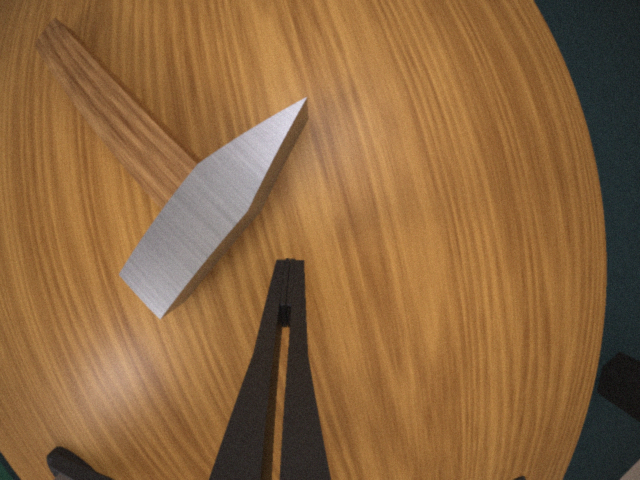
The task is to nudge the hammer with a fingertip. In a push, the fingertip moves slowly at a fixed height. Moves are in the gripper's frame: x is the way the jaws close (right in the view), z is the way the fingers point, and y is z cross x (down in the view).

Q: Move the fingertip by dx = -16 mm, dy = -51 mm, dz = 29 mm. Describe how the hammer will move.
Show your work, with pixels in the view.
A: The push goes from [291, 269] to [256, 137].
In the view, it goes mostly up.
The center of mass is at [189, 202]. Projected to the push's height, it's at [180, 202].
The push's line passes right of the center of mass.
Pushing up, right of the center of mass, turns it counterclockwise.
Answer: It slides, and turns counterclockwise by about 15° (seen from above).
